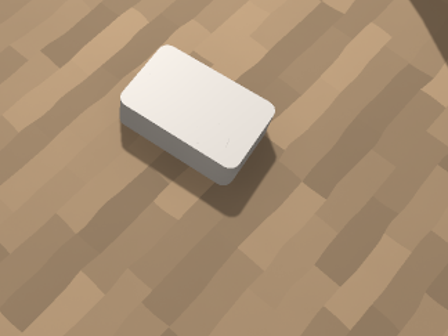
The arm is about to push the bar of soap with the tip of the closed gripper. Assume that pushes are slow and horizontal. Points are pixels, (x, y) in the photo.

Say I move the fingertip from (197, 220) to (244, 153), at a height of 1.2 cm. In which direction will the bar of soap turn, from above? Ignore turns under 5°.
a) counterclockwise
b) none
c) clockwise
a
